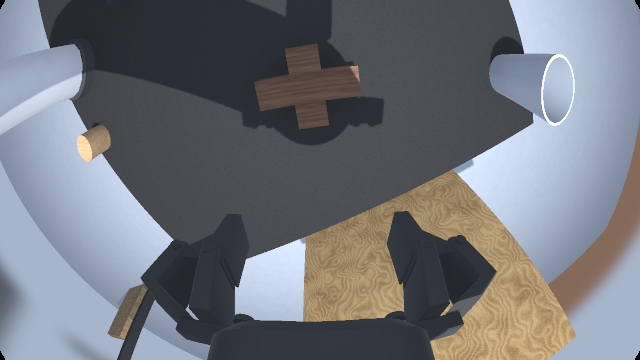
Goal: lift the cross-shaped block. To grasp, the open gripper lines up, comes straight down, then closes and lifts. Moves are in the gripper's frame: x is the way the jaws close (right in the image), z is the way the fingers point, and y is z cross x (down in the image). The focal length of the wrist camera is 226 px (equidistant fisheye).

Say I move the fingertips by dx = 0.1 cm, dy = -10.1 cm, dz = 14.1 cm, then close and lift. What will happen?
The fingers miss it, and close on air.

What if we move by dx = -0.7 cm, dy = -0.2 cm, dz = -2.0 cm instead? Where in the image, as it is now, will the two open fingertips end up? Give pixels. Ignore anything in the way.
(218, 260) and (386, 260)

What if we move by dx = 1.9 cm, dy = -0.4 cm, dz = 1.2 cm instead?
(288, 208) and (419, 204)

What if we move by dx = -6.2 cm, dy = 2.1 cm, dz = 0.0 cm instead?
(161, 250) and (263, 260)

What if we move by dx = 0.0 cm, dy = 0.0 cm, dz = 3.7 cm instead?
(260, 188) and (373, 186)
